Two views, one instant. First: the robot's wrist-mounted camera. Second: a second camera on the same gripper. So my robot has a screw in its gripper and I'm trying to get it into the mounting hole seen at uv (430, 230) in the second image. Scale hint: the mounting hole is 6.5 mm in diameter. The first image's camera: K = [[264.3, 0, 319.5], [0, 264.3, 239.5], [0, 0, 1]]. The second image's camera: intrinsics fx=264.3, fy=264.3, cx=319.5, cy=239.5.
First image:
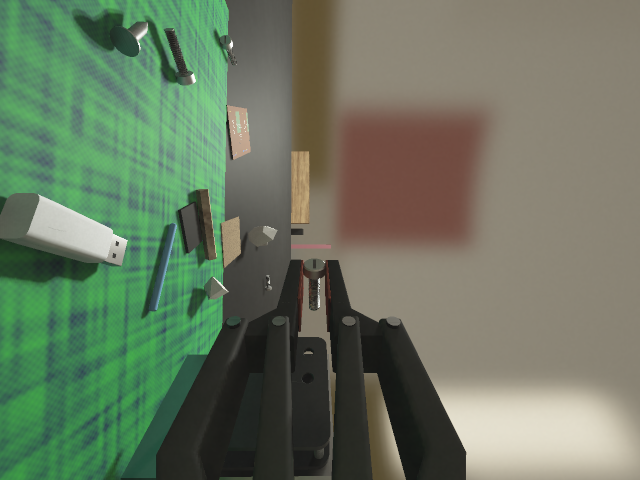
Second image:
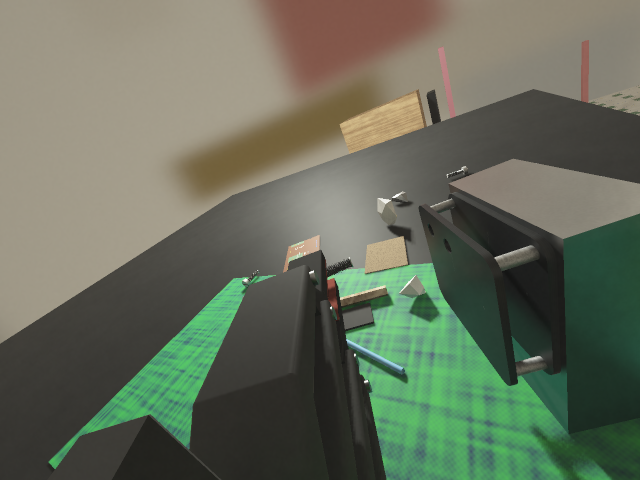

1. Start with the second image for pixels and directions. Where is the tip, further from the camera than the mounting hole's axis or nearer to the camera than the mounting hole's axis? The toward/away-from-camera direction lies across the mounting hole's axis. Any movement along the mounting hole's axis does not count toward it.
Nearer
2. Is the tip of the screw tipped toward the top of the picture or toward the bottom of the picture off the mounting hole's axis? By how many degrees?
Up, 2°
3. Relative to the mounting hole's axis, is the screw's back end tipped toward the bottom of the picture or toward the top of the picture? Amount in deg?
Down, 2°
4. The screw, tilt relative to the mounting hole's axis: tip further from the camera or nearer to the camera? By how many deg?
Further, 3°
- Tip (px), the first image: (314, 307)
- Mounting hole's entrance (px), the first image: (308, 352)
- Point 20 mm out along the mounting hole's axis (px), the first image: (308, 328)
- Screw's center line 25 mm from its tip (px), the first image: (314, 269)
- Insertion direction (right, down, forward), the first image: [-0.02, 0.91, 0.41]
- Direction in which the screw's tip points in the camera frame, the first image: [-0.01, 0.88, 0.48]
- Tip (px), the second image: (351, 262)
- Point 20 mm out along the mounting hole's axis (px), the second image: (393, 243)
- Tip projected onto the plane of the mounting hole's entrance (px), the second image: (437, 231)
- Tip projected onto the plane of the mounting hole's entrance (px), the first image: (313, 364)
